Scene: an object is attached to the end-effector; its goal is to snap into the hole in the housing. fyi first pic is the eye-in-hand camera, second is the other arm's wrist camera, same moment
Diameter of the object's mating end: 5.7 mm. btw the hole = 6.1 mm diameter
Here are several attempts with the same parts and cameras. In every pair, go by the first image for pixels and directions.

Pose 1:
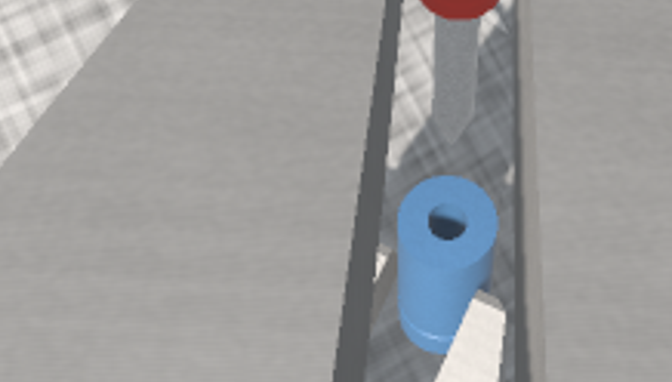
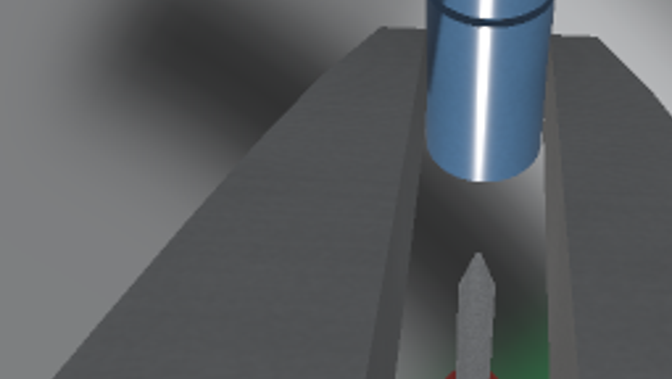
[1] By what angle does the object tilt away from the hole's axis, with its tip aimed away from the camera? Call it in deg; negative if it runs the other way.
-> 0

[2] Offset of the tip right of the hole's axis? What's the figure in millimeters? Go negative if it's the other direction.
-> 0.0

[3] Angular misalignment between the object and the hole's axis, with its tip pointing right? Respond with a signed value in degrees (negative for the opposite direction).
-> 0
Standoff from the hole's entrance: 25.0 mm

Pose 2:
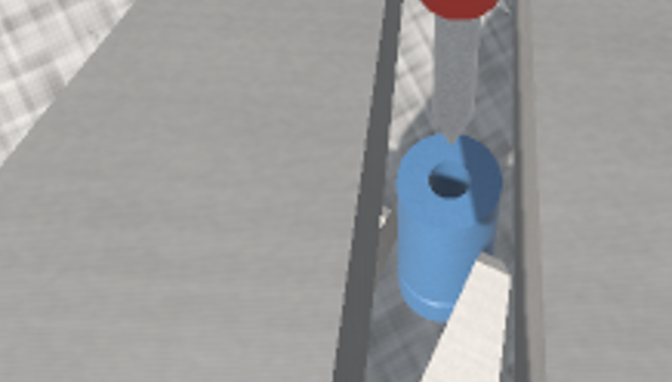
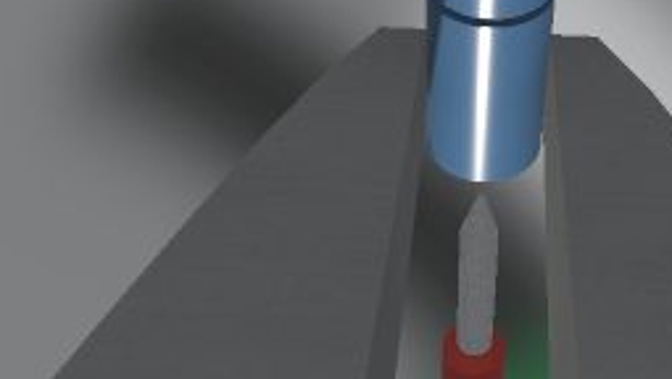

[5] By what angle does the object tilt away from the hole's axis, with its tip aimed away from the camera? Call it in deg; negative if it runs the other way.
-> 0

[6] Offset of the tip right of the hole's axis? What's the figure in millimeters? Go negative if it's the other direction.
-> 0.0

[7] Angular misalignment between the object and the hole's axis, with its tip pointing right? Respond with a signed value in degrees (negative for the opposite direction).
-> 0
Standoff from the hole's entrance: 11.5 mm

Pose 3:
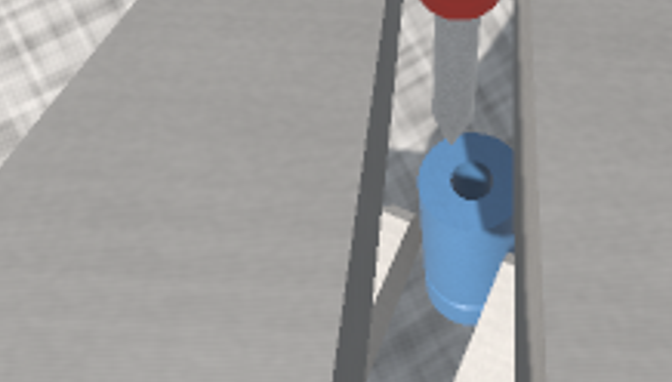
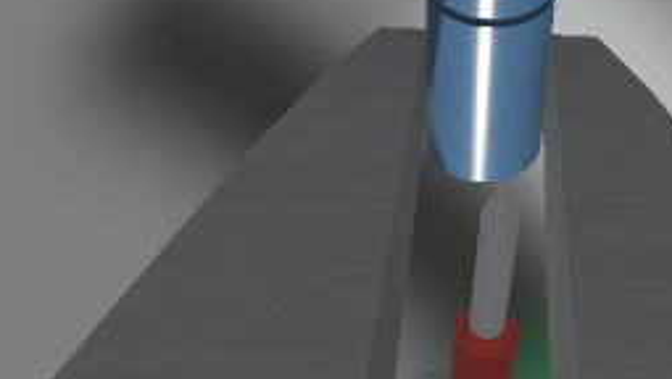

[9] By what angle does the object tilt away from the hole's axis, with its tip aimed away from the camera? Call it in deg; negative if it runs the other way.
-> 0

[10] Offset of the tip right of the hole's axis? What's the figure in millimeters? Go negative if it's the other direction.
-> -2.8

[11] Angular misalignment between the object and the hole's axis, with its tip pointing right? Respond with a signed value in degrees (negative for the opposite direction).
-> -2
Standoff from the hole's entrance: 8.2 mm

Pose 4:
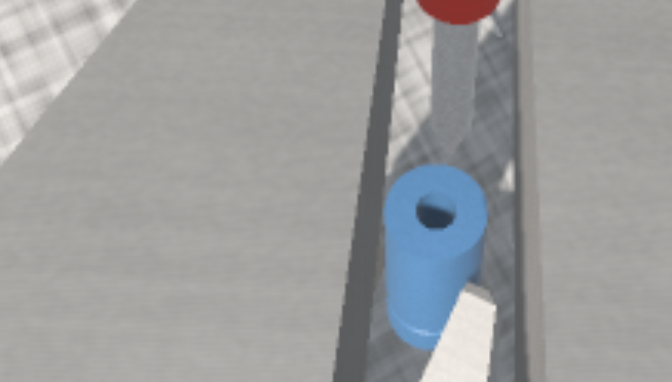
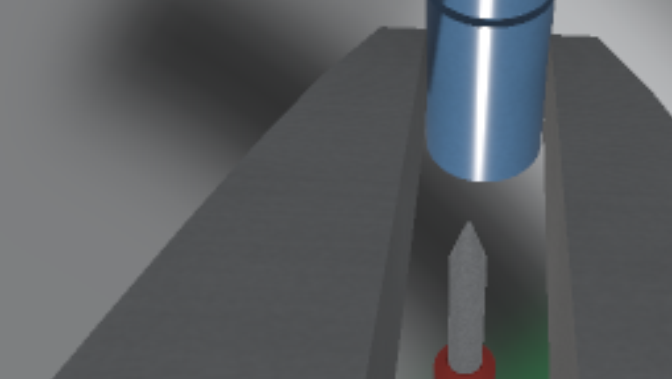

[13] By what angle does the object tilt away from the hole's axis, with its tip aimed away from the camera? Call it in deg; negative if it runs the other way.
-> -1

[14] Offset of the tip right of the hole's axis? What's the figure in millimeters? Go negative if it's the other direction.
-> 1.5

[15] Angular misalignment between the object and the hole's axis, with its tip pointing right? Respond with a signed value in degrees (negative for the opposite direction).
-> 0
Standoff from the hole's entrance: 18.3 mm

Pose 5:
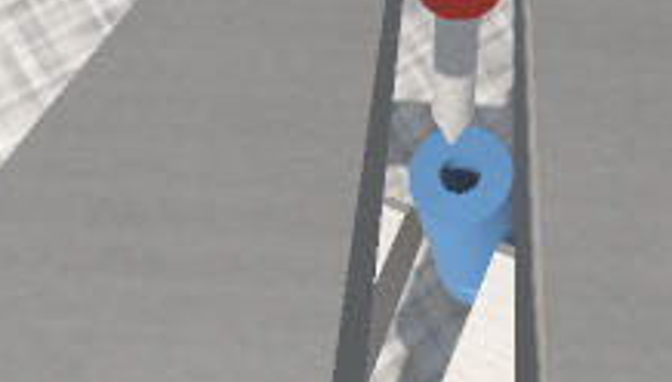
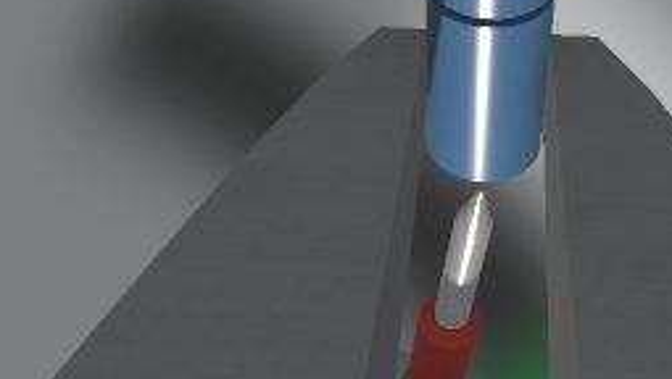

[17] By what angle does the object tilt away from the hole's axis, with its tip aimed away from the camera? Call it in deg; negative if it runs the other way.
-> -1

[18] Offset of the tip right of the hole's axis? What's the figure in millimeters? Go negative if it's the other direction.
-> 0.0

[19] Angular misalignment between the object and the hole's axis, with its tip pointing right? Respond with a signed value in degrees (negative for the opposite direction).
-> -9
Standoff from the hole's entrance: 10.5 mm

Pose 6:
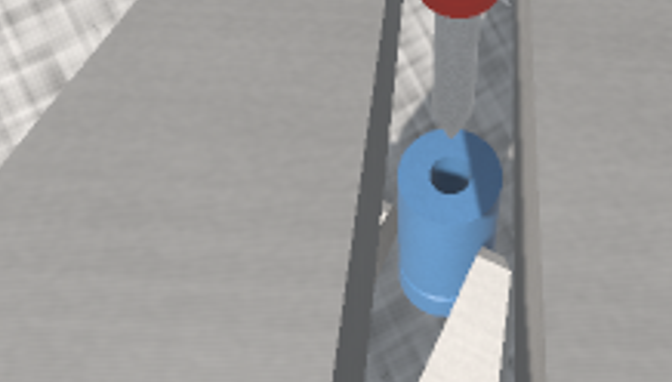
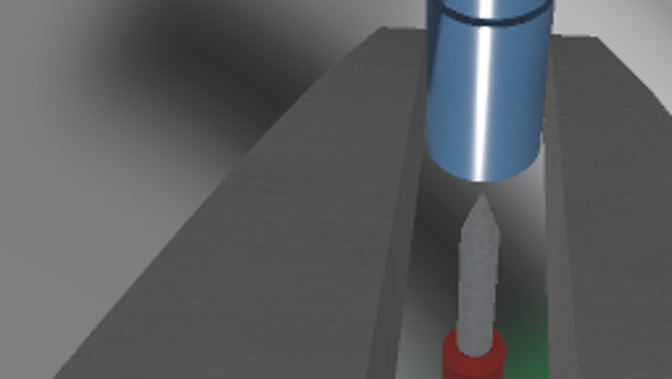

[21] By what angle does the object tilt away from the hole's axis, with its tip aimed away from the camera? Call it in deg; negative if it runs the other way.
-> 0

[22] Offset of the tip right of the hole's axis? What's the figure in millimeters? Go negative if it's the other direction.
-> -0.1

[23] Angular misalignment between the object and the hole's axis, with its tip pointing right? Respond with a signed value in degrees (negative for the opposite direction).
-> 0
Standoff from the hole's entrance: 11.6 mm
